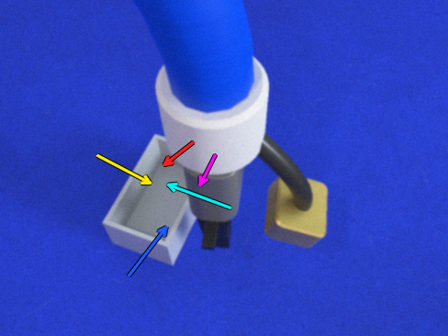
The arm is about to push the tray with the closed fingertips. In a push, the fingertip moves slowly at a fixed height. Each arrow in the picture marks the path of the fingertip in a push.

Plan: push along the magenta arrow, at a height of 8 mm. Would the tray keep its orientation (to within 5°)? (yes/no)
no

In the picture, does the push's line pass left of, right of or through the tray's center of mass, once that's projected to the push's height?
Right of it

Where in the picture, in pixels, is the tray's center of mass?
[164, 200]

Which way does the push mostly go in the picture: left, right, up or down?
down

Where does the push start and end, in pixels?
From [215, 155] to [200, 184]
